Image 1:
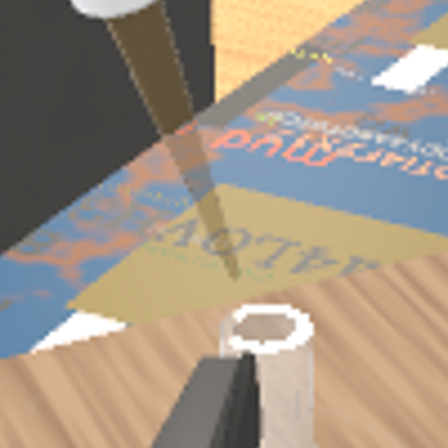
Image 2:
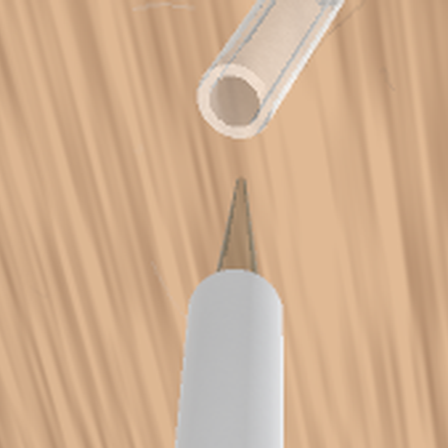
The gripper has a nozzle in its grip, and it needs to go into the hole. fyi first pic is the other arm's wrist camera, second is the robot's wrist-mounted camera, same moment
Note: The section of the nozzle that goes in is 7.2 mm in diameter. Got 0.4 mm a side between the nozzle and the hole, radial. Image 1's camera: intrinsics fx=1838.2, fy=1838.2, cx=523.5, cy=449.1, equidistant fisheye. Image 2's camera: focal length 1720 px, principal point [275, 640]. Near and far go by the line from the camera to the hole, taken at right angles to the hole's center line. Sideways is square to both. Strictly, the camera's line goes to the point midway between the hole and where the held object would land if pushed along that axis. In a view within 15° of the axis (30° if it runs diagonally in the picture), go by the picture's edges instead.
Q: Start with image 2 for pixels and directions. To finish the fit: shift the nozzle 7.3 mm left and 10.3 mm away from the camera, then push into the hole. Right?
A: Not yet. That move goes the wrong way. Tilt the nozzle's tail end 10° left and 15° away from the camera, pivoting on its tip. Shift the nozzle 7.3 mm left and 10.3 mm toward the camera. Then push it straight in.
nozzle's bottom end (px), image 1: [235, 275]
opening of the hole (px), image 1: [265, 327]
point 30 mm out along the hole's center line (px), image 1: [258, 107]
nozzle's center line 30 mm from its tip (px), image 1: [166, 95]
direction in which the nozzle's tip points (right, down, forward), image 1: [0.18, 0.66, 0.73]
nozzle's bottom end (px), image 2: [241, 181]
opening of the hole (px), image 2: [234, 101]
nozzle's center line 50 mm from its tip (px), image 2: [234, 325]
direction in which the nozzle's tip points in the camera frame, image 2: [0.00, -0.59, 0.81]
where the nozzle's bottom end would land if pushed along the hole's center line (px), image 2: [242, 179]
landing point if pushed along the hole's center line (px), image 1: [235, 280]
